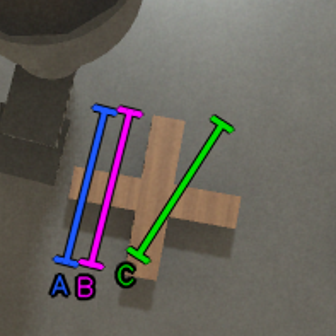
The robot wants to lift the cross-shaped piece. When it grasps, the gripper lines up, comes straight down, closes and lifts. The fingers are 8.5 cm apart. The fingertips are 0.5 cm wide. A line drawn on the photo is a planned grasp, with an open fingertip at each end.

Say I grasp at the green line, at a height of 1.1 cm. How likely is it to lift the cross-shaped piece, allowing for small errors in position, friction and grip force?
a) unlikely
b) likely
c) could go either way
a
